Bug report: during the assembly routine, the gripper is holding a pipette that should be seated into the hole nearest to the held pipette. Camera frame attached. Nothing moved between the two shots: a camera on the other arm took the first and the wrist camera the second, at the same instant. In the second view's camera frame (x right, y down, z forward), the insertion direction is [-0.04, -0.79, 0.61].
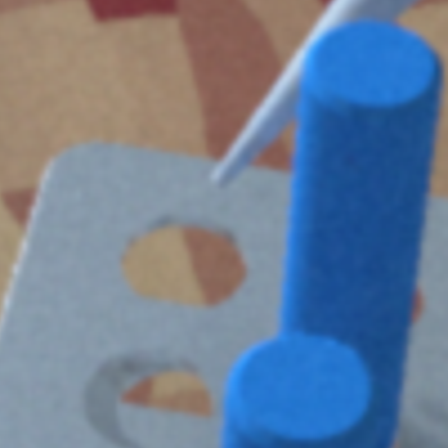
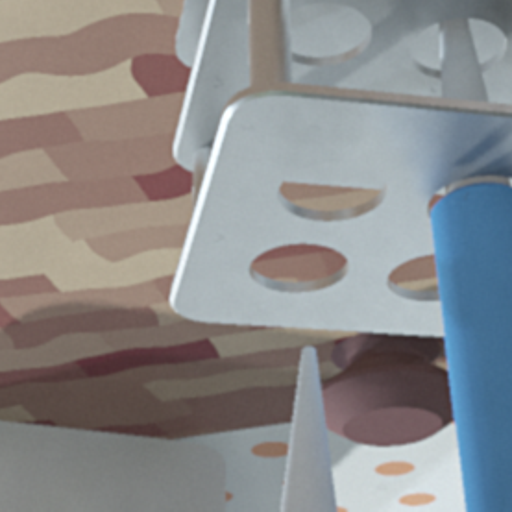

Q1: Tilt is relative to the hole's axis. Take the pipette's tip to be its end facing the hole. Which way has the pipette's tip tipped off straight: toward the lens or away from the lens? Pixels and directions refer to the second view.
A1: Away from the lens, by 29°.

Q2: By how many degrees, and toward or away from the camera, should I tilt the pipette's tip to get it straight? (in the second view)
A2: 29 degrees, toward the camera.

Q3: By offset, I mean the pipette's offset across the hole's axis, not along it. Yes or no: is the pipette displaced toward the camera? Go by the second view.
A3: Yes

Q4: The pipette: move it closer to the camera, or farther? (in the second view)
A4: Farther
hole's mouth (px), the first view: (184, 262)
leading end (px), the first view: (219, 181)
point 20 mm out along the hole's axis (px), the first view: (191, 132)
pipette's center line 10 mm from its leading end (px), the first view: (271, 119)
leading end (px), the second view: (308, 351)
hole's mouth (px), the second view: (299, 268)
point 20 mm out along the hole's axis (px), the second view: (305, 412)
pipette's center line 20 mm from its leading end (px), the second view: (309, 459)
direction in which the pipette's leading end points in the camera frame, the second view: [0.00, -0.39, 0.92]
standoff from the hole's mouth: 13.4 mm
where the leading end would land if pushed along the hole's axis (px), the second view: (304, 256)
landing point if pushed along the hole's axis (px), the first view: (214, 267)
